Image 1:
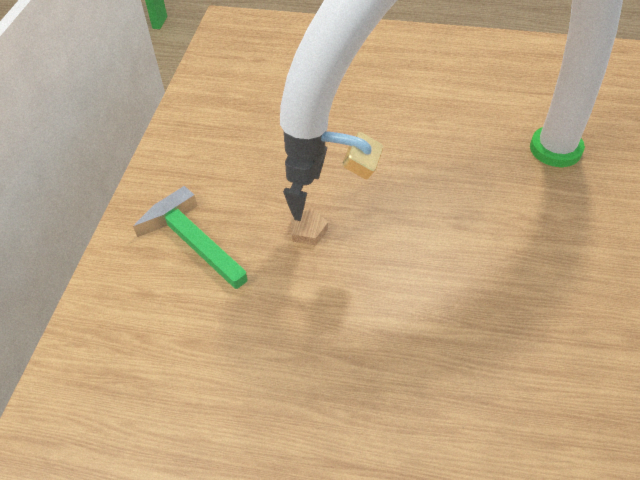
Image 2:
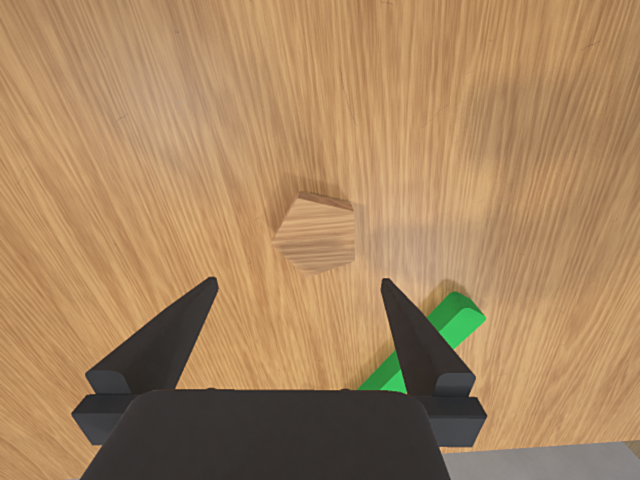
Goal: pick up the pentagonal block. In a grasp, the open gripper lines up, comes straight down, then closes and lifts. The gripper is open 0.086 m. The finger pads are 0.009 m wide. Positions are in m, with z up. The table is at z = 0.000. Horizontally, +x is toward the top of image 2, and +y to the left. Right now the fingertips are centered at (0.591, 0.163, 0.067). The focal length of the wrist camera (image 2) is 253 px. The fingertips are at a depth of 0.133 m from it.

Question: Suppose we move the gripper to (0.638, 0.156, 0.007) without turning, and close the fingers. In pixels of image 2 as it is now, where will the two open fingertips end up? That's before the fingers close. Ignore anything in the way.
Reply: (249, 171) and (379, 172)

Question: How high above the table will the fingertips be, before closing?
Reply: 0.007 m

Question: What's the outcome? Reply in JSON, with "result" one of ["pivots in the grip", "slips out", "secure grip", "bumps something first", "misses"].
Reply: {"result": "misses"}
